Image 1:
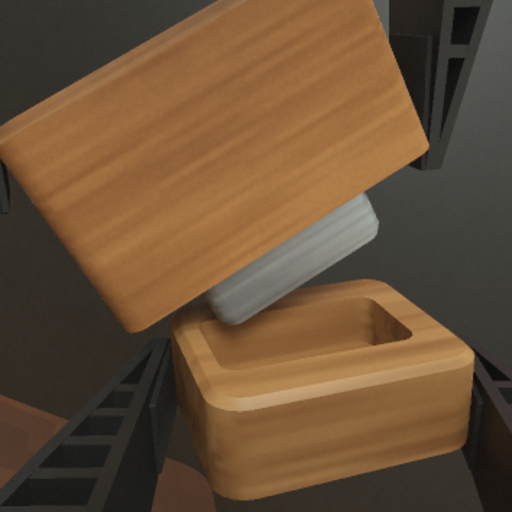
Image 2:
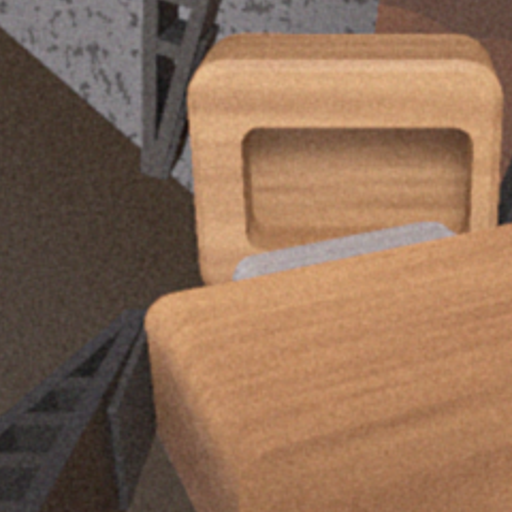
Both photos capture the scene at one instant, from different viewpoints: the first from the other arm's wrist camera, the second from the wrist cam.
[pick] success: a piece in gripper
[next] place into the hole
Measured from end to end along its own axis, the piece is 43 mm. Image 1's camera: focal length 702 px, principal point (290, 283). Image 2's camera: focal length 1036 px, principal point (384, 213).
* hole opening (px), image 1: (304, 329)
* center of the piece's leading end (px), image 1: (290, 263)
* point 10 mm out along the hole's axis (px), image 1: (303, 272)
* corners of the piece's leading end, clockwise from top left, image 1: (206, 291), (341, 207), (382, 233), (231, 329)
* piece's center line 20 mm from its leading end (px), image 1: (237, 167)
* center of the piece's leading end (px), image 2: (340, 295)
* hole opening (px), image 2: (357, 190)
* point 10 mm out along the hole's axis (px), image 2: (355, 219)
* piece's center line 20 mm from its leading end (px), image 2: (407, 364)
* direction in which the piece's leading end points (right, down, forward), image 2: [-0.44, -0.35, 0.82]
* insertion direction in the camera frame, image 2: [0.00, -0.39, 0.92]
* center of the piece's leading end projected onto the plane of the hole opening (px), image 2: (342, 273)
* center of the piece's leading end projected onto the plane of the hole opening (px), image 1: (290, 299)

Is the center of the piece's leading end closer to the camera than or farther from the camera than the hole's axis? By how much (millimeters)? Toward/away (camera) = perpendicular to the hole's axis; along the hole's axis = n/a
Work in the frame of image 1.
12.9 mm farther

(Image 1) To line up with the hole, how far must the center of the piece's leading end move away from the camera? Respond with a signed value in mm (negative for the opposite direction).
-12.9

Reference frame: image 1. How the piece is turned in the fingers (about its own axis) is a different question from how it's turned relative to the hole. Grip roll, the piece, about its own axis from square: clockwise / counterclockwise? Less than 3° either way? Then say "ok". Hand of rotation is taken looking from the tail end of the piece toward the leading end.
ok

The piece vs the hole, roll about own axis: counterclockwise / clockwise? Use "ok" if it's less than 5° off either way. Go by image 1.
ok

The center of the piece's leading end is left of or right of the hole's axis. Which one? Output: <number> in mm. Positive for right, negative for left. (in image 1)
-2.2

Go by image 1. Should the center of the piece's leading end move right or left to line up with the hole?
right

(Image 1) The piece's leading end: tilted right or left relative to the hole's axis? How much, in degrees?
25° right

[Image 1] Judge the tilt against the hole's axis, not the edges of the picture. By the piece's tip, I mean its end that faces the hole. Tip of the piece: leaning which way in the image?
Right

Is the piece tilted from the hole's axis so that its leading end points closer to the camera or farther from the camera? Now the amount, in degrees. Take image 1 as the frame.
9° farther

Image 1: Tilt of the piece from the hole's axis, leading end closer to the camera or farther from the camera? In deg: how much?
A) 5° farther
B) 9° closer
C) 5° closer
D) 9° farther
D

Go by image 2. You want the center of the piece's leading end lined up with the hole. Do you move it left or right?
right
